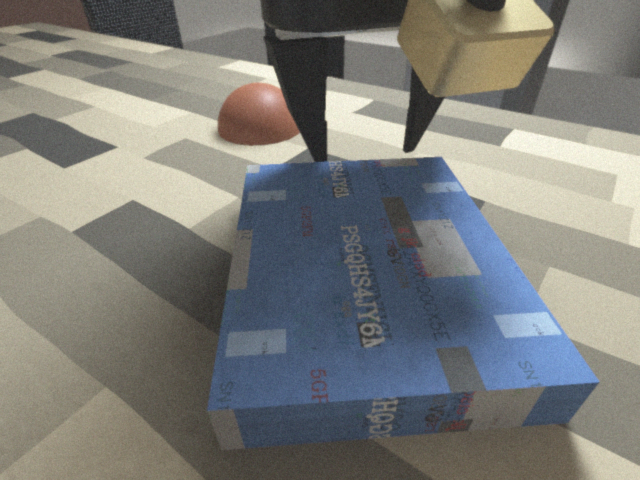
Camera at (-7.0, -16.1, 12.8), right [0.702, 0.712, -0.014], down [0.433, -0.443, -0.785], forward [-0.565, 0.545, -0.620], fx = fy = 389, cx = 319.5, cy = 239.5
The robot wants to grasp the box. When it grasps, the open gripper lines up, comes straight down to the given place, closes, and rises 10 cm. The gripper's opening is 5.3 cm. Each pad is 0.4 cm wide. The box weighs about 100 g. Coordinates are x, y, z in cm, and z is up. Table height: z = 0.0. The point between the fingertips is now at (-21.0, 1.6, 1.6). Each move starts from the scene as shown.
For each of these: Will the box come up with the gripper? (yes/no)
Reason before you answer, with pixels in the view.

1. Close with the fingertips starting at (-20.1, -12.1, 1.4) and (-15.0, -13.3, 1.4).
Open fingertips: (174, 274) and (215, 367)
Their height above the table: 1.4 cm
Way in: a finger hits the box at (216, 352).
Answer: no

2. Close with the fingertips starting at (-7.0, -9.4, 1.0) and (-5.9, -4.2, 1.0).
Open fingertips: (495, 466) and (597, 374)
Their height above the table: 1.0 cm
Way in: clear.
The fingers overlap it by 1.4 cm from their tips.
They meet a corner or a slope.
That's too steep for friction to hold.
Answer: no
